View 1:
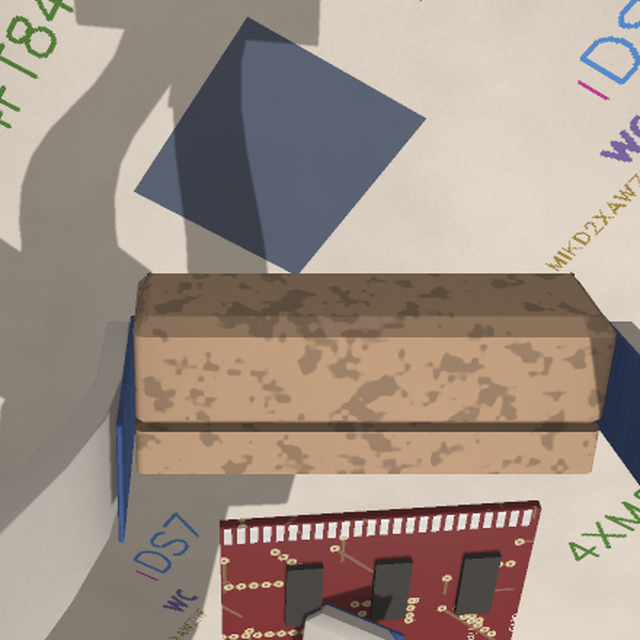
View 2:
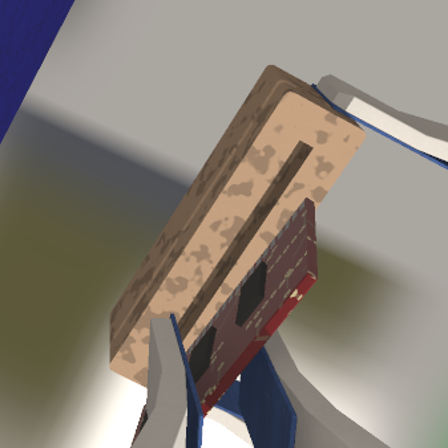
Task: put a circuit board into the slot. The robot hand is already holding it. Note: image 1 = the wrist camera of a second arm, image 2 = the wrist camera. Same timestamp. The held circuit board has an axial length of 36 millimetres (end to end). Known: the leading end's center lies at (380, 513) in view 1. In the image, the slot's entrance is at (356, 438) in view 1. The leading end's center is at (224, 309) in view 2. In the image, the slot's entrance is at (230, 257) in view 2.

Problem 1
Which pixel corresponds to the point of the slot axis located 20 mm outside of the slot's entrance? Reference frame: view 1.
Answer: (348, 546)
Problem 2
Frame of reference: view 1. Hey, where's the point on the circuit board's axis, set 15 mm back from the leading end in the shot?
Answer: (374, 575)
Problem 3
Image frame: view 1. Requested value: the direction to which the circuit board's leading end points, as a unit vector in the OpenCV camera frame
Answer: [-0.03, -0.83, -0.56]
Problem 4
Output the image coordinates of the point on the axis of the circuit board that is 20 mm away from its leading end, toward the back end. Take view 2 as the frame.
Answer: (214, 359)
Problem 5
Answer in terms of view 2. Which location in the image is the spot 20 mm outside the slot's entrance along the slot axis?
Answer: (244, 305)
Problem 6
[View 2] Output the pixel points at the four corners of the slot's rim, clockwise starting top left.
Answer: (299, 140), (313, 147), (167, 363), (154, 357)
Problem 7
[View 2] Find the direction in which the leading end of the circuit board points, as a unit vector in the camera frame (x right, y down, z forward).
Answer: [0.26, -0.28, 0.93]
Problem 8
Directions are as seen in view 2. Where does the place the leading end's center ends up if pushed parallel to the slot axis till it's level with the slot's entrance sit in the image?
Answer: (216, 276)
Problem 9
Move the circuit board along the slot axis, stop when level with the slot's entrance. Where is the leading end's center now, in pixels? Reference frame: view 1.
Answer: (387, 437)
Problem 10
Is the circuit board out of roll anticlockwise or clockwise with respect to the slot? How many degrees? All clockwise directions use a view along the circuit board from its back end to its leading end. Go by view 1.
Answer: clockwise, 3 degrees
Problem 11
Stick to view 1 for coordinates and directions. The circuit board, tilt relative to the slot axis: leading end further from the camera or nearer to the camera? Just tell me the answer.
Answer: nearer
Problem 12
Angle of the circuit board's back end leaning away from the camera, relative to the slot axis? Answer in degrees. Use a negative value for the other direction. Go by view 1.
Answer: 11
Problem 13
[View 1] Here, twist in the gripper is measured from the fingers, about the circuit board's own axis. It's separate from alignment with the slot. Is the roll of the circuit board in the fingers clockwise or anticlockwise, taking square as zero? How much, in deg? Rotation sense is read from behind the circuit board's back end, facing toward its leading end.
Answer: clockwise, 31 degrees
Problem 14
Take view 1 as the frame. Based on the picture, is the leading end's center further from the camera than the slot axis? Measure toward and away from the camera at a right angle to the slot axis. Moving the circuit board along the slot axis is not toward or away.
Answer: yes
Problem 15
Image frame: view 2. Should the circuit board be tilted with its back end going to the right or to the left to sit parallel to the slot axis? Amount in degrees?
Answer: right, 9 degrees
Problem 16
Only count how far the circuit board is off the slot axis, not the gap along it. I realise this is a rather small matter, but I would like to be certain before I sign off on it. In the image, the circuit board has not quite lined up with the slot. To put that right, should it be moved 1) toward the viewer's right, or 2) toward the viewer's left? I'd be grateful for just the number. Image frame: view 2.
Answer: 1
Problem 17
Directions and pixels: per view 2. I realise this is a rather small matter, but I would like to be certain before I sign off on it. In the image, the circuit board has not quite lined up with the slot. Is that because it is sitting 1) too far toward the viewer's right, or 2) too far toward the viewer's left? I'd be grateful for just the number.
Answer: 2
